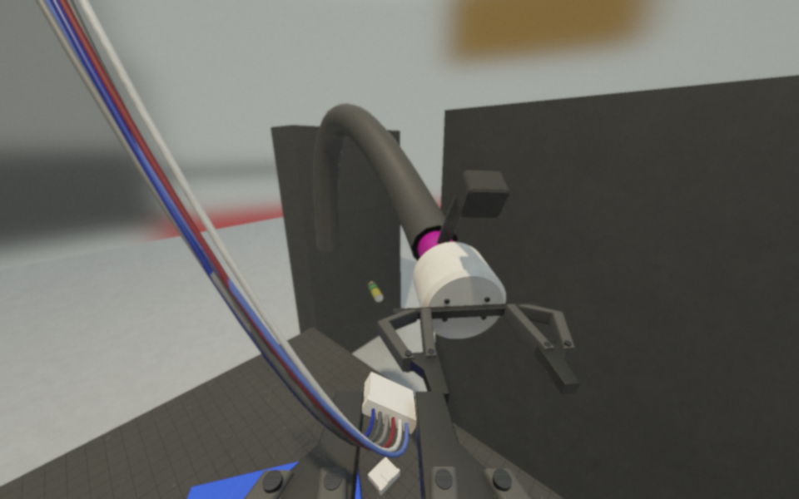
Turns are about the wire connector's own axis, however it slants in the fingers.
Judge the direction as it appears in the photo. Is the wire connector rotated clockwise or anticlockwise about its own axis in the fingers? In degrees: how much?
28.0° clockwise

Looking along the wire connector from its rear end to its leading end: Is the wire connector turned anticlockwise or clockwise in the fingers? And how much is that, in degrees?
28.0° clockwise

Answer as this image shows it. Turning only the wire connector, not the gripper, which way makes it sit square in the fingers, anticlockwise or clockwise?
anticlockwise

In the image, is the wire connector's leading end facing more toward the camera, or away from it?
away
